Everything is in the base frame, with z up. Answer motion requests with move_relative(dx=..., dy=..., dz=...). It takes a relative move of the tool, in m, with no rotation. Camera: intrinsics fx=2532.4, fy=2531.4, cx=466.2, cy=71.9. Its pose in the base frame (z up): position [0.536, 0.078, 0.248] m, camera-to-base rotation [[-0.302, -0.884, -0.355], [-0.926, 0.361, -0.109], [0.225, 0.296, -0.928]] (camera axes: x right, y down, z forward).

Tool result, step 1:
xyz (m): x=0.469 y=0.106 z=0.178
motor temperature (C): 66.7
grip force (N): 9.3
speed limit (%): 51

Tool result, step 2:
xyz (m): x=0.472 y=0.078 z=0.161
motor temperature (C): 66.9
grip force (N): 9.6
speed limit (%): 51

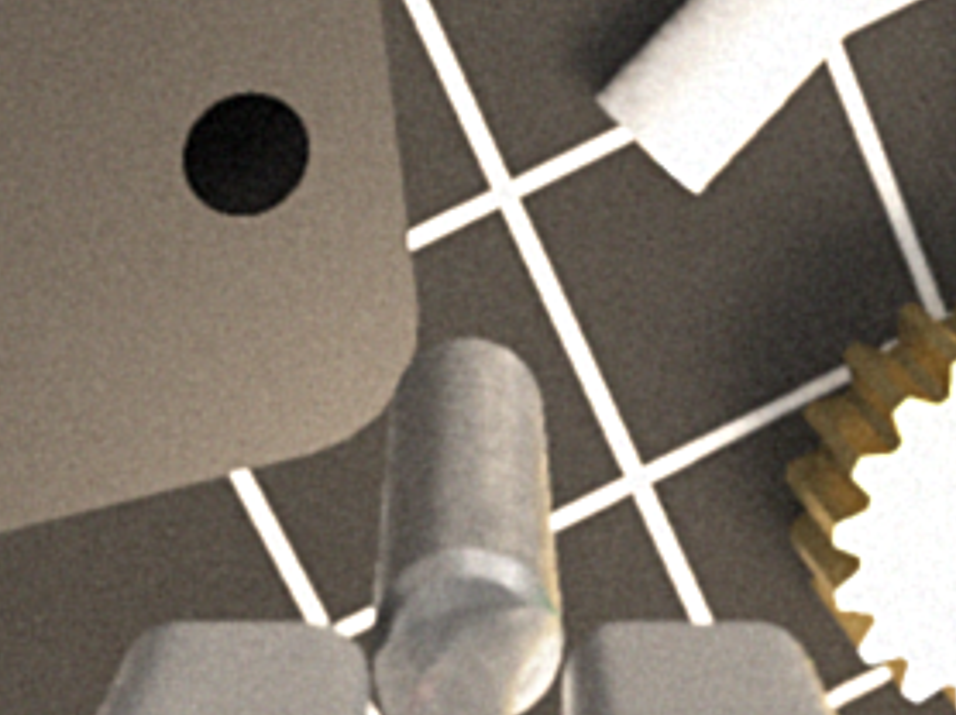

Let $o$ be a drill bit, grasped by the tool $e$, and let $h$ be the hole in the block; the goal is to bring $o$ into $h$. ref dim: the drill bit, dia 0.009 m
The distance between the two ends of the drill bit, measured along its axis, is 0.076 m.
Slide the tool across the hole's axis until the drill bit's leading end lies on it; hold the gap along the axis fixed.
move_relative(dx=0.000, dy=0.001, dz=0.000)

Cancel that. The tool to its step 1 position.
move_relative(dx=-0.003, dy=0.028, dz=0.017)

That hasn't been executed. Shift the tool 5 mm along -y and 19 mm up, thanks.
move_relative(dx=0.000, dy=-0.005, dz=0.019)
